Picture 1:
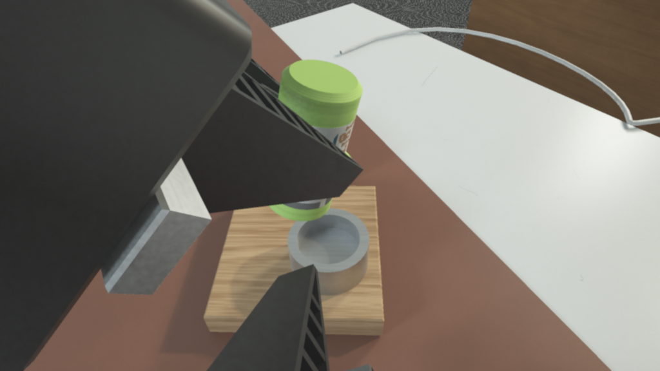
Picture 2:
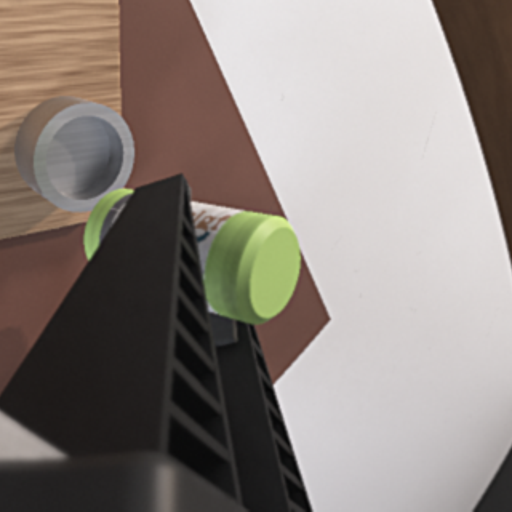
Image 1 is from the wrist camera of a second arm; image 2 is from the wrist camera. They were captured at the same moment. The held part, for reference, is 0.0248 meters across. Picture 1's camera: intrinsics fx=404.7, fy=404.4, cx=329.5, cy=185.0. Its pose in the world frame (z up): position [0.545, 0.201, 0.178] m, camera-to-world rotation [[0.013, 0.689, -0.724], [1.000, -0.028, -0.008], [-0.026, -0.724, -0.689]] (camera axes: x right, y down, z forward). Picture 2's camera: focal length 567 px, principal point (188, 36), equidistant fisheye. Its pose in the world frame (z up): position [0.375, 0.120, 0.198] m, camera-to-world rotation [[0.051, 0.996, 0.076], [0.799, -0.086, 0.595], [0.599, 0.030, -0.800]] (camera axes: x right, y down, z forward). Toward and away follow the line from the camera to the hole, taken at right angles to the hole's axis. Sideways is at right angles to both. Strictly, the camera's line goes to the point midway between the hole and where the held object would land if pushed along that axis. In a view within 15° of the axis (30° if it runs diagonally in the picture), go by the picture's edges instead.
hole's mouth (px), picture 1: (328, 237)
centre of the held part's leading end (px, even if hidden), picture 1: (297, 201)
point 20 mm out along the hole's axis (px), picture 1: (327, 208)
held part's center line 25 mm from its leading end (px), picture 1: (308, 147)
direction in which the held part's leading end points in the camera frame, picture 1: [-0.20, 0.75, 0.63]
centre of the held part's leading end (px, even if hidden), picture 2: (114, 231)
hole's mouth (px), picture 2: (86, 158)
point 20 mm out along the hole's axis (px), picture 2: (115, 172)
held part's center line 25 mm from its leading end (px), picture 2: (183, 250)
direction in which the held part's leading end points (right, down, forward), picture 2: [-0.76, 0.04, 0.65]
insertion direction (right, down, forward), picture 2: [-0.60, -0.03, 0.80]
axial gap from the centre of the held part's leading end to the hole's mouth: 36.0 mm
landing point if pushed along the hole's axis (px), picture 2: (60, 196)
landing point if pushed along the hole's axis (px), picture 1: (304, 258)
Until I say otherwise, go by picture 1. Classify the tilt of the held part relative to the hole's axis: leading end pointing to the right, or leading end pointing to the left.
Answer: left
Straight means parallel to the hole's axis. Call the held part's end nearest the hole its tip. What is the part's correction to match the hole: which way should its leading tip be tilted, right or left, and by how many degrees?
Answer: Right, 13 degrees
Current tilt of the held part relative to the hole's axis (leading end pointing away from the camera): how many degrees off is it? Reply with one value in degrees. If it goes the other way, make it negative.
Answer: -2
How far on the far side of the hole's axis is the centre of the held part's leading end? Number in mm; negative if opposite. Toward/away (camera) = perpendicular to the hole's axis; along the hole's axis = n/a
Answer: -10.2
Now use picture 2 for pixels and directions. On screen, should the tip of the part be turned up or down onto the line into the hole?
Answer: up
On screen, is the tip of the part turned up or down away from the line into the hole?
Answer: down
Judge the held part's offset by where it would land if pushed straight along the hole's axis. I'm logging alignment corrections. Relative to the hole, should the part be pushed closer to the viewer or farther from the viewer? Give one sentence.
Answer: It should be pushed farther from the viewer.
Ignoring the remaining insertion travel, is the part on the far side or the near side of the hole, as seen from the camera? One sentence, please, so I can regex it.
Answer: It is on the near side.
